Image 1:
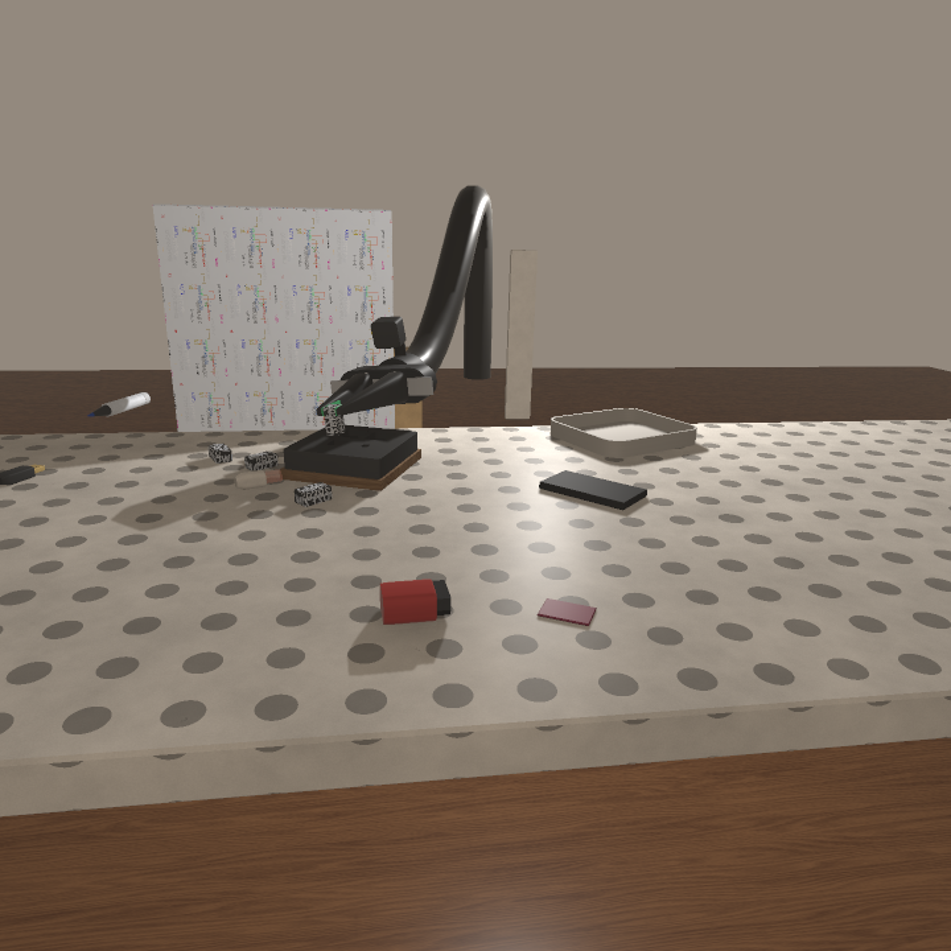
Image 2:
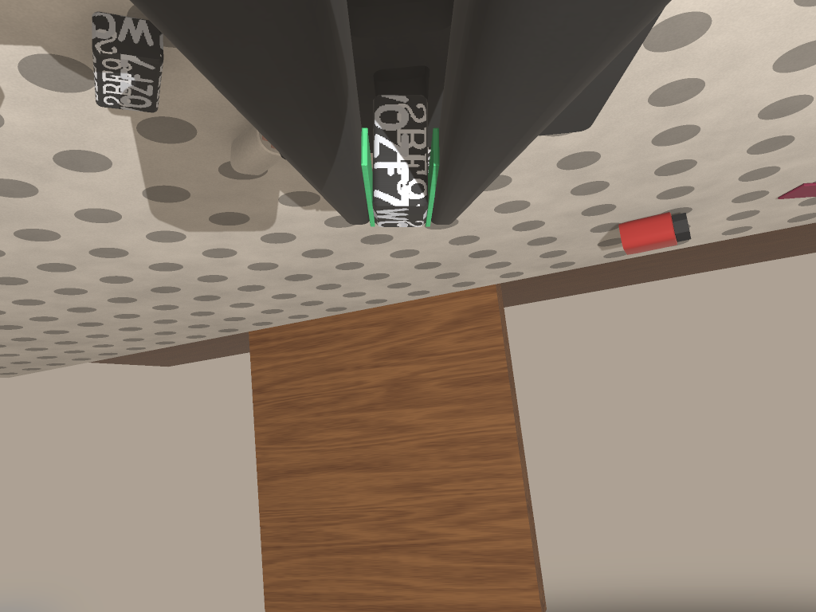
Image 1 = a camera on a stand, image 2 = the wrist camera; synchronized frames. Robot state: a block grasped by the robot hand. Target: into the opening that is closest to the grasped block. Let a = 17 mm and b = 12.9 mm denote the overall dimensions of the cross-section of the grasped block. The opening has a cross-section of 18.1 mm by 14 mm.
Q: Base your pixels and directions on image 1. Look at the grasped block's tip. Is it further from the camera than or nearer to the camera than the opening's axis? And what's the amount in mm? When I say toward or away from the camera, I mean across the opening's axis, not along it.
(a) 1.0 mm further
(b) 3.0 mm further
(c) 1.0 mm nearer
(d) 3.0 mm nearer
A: b
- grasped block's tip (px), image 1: (336, 434)
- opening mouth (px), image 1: (336, 442)
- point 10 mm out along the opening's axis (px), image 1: (336, 432)
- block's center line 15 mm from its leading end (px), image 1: (334, 418)
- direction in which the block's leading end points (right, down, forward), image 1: [0.08, 0.96, 0.28]
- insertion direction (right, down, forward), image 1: [-0.02, 0.95, 0.31]
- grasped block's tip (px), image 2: (400, 110)
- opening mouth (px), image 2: (401, 87)
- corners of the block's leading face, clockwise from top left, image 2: (377, 94), (423, 94), (421, 125), (379, 125)
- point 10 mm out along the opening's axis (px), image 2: (406, 123)
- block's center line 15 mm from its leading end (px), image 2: (400, 167)
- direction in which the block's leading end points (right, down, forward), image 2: [0.00, -0.98, 0.19]
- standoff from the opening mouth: 7.9 mm
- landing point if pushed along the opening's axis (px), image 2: (397, 82)
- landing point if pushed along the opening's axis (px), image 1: (336, 441)
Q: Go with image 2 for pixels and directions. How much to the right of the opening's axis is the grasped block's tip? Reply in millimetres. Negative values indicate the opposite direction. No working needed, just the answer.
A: -1.1
